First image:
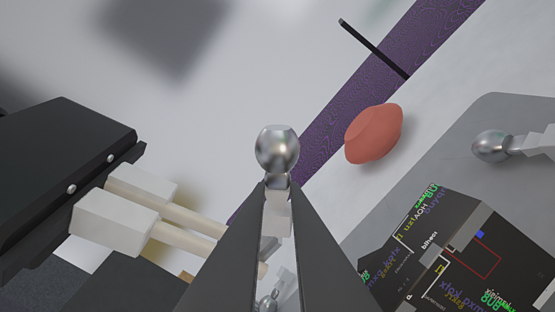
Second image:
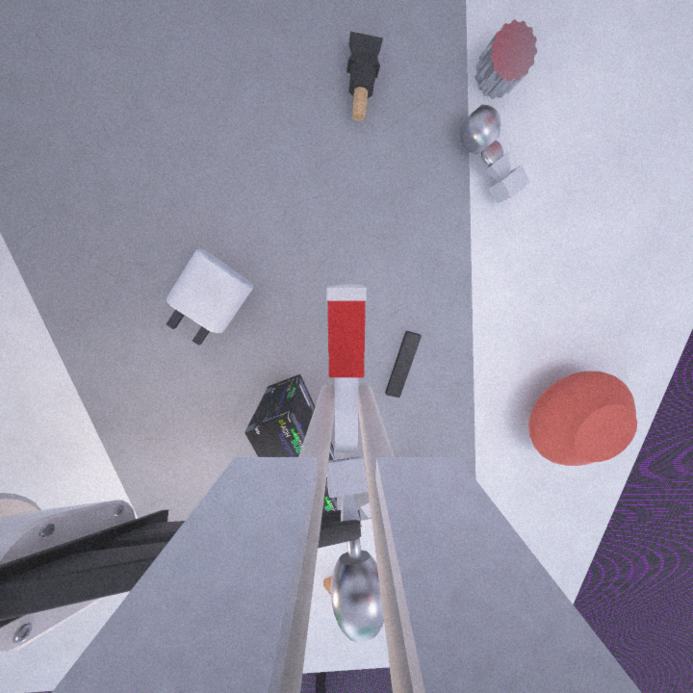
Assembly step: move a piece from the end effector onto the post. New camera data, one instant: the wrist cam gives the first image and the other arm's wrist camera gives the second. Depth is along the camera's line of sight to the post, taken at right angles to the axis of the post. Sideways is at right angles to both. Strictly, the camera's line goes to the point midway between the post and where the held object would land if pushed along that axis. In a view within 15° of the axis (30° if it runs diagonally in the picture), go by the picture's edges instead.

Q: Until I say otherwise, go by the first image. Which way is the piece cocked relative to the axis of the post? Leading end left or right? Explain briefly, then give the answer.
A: Leading end at (277, 228)
50 mm back along its center line: (277, 150)
If it were straight, that would be at (332, 171)
The difference has a component of 53.7 px left
At about 1.85 px/mm, that's 53.7 / 1.85 = 29.0 mm
Its rear end leans asin(29.0 / 50) = 35° that way, so its leading end points right
So: Right
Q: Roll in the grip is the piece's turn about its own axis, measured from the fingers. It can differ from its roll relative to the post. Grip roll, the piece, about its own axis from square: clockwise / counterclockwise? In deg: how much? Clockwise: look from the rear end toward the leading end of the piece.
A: 8 degrees clockwise
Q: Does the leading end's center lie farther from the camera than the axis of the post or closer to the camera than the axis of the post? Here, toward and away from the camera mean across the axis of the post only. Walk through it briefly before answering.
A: The first image: leading end at (277, 228), post at (275, 234)
The second image: leading end at (343, 459), post at (346, 445)
Let g be the gap along the axis, d the offset away from the first image's camera, and s the offset to the right in the first image
s ≈ -1.9 mm
In the first image it looks 3.4 mm out along the axis: 0.82 g + 0.58 d = 3.4
In the second image it looks -1.4 mm across the axis (right is positive): 0.9 d - 0.44 s = -1.4
Solving: g = 5.9 mm, d = -2.5 mm
So: Closer
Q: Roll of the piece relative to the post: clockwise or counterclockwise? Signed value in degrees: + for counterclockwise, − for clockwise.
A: -8
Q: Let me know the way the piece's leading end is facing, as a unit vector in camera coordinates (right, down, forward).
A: [0.00, 0.94, 0.34]
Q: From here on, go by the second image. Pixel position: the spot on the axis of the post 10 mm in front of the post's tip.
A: (346, 462)
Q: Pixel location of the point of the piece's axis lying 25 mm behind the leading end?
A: (350, 519)
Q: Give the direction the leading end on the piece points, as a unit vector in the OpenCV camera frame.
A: [-0.13, -0.93, 0.35]
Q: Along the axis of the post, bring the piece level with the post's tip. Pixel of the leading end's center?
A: (343, 448)
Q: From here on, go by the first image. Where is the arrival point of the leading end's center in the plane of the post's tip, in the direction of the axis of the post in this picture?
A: (271, 234)
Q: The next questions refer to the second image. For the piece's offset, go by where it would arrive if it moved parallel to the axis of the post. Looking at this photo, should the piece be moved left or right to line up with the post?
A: It should be moved right.
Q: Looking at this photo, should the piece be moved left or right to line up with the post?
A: It should be moved right.
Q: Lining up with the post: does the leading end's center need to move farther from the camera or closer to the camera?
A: Farther
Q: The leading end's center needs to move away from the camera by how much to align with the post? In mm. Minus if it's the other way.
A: 2.8
